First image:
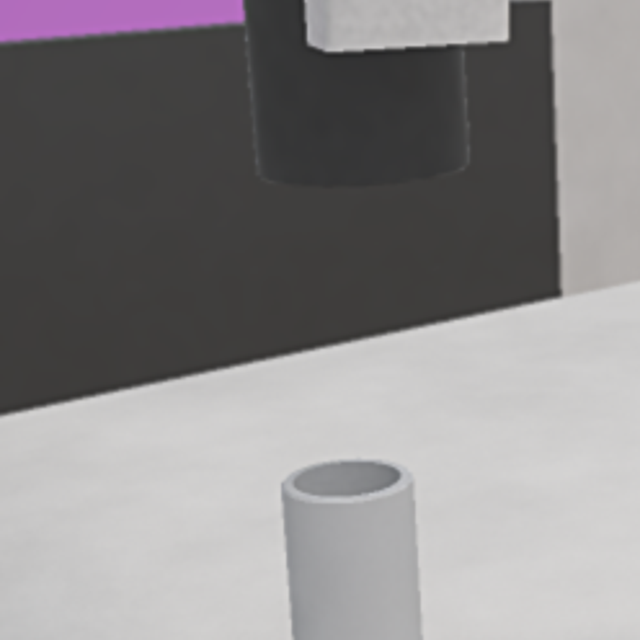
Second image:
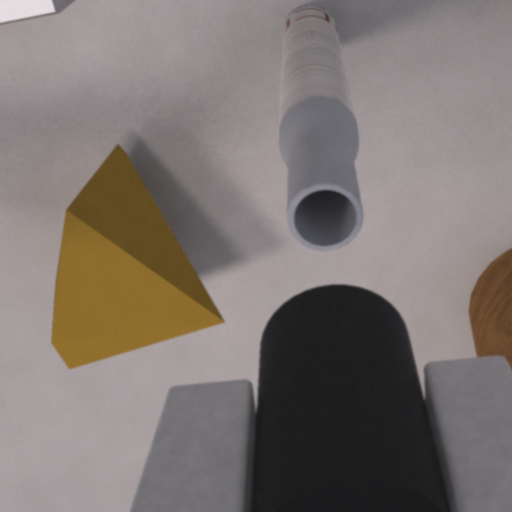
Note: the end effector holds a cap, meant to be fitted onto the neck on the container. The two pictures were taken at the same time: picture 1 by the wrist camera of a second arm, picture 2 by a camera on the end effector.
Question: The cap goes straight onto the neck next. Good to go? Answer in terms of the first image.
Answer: No. Move the cap 0.3 cm left. Then push it straight on.
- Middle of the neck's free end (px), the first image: [347, 478]
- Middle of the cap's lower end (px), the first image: [364, 170]
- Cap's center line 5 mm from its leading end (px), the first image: [359, 105]
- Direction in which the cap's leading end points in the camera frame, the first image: [0.04, 0.97, 0.24]
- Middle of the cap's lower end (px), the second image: [335, 347]
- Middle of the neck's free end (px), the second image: [325, 218]
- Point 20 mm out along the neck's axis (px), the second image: [332, 301]
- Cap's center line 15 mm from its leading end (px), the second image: [344, 449]
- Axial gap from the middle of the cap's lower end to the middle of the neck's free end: 2.4 cm
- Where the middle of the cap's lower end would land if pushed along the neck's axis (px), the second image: [326, 237]
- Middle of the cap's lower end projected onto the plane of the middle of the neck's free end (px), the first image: [383, 474]
